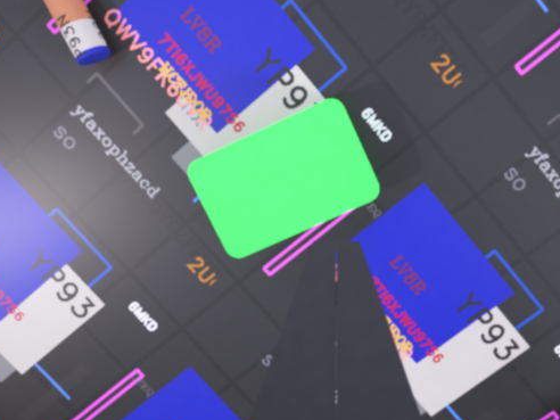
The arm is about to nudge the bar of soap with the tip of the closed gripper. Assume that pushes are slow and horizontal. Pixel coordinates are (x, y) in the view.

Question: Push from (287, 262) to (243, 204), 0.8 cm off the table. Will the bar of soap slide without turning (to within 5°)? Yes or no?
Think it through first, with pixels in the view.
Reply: In the view, it goes mostly up.
The center of mass is at (286, 176).
The push's line passes left of the center of mass.
Pushing up, left of the center of mass, turns it clockwise.
Answer: No
